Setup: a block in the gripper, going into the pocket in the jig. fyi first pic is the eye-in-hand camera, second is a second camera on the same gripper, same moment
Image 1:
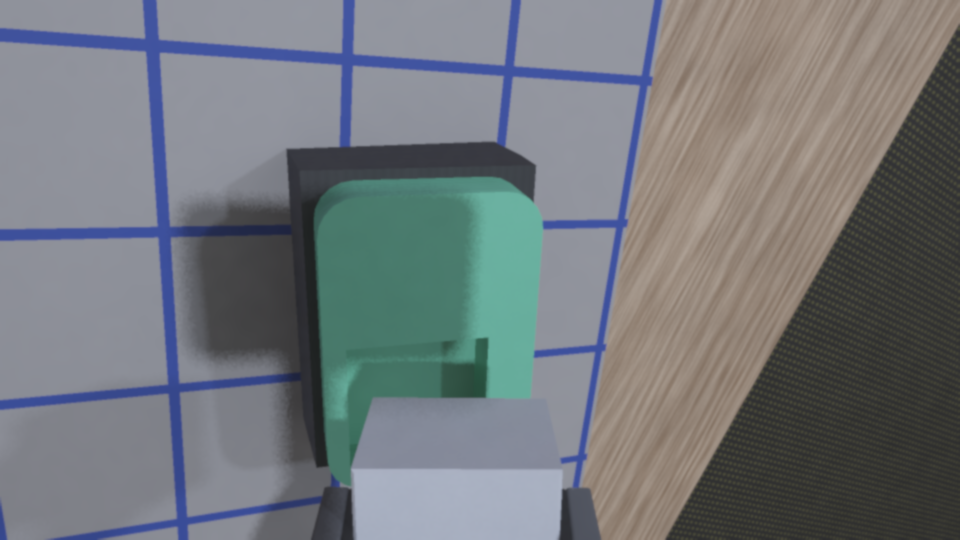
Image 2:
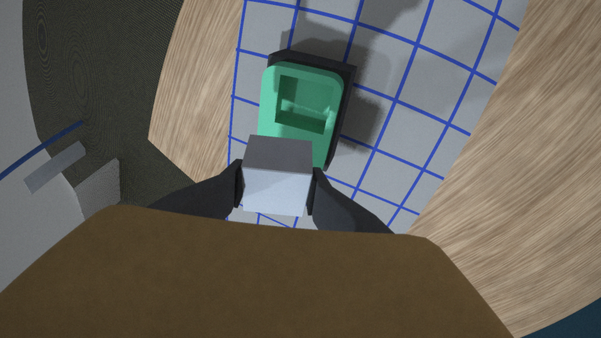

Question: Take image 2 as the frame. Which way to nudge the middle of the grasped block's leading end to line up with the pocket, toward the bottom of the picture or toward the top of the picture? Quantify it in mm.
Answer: 14.5 mm up
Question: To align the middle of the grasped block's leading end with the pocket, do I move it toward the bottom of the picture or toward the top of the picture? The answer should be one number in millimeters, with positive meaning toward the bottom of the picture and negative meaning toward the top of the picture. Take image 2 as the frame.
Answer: -14.5
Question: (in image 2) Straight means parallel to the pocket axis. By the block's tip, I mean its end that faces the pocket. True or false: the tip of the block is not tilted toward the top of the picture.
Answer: False
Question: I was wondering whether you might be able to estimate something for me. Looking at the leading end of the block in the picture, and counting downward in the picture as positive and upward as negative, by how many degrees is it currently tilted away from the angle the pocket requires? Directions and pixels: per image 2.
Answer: -8°
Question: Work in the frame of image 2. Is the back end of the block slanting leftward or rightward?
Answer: It slants rightward.
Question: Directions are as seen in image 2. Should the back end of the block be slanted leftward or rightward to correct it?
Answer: It should be slanted leftward.
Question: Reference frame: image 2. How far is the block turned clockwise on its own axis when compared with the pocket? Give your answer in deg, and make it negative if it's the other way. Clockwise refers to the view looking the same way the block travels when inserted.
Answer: -1
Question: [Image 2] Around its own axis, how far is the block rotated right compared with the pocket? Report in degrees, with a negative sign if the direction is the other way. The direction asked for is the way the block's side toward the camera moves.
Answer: -1
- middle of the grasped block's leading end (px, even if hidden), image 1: (459, 473)
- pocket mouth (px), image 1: (418, 405)
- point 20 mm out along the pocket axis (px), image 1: (434, 451)
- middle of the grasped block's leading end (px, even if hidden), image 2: (278, 160)
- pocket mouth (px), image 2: (302, 105)
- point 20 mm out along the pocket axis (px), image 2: (294, 116)
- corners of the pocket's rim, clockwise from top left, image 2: (280, 74), (334, 86), (323, 135), (274, 122)
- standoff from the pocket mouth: 47.2 mm
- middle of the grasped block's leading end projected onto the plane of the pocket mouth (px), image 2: (300, 124)
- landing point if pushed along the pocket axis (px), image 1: (414, 356)
